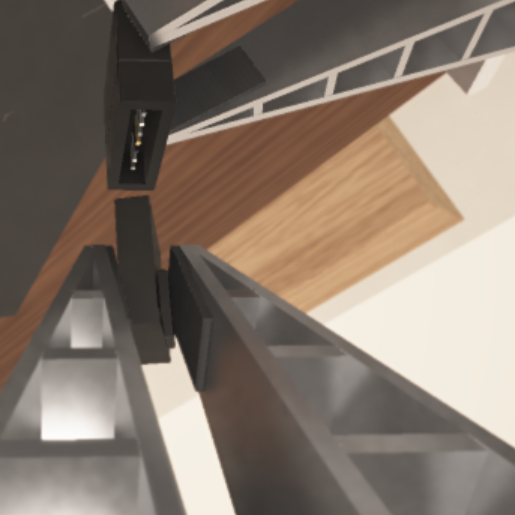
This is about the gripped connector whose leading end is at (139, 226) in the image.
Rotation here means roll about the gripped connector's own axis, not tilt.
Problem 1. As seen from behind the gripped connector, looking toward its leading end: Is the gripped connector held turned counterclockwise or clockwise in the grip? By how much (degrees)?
Counterclockwise, 14°
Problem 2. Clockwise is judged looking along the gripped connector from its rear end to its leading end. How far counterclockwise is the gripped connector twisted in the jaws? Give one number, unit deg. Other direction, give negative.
14
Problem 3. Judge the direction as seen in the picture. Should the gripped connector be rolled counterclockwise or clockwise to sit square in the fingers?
Clockwise
